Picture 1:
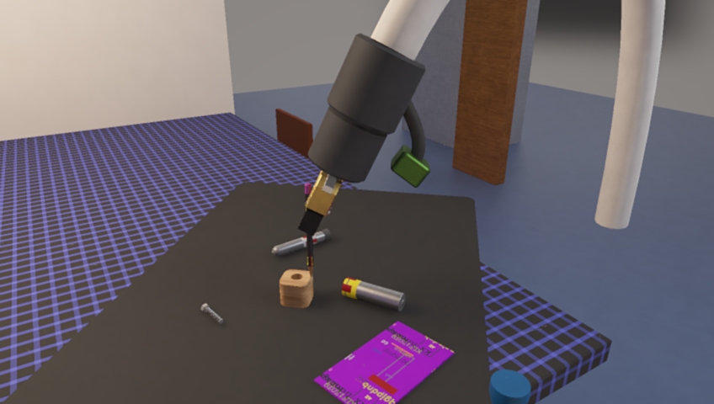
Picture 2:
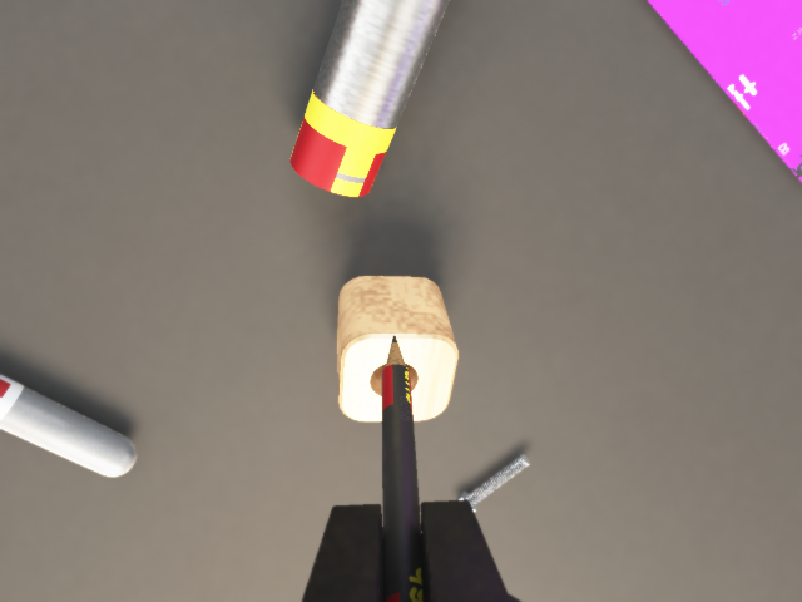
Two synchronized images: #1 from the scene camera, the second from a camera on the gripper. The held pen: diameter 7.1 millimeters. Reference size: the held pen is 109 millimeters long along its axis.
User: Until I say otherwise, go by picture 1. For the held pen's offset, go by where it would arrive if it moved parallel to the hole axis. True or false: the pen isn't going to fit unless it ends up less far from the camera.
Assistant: False
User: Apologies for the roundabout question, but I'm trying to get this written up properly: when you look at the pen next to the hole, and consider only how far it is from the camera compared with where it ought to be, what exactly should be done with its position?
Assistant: Move it farther from the camera
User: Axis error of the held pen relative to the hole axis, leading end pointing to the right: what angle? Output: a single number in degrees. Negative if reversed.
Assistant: 0
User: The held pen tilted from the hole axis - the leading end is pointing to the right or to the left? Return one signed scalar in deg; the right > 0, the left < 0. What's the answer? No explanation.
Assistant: 0
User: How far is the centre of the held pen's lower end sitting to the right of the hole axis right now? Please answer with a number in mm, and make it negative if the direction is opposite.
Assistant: 15
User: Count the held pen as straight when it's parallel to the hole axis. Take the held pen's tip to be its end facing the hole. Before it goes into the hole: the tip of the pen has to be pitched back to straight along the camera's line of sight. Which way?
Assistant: Away from the lens
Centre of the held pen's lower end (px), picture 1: (310, 277)
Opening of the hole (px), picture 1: (296, 276)
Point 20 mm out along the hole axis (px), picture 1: (296, 261)
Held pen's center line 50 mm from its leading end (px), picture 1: (309, 235)
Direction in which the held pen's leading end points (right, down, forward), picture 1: [0.00, 0.95, 0.33]
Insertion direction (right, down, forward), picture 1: [0.00, 0.92, 0.40]
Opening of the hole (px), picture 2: (394, 380)
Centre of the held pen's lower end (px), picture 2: (394, 336)
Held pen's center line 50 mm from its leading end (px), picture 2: (400, 501)
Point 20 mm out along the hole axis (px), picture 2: (402, 435)
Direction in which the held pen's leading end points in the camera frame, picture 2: [-0.03, -0.59, 0.81]
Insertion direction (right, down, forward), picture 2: [-0.11, -0.58, 0.81]
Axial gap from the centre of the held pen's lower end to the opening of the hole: 0 mm
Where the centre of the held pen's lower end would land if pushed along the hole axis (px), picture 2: (394, 336)
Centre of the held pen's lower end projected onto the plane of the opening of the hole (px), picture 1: (310, 277)
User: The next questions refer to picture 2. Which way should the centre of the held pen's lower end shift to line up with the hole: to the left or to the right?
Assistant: Left
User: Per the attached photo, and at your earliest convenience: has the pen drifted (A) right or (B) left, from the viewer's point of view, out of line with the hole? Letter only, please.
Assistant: A
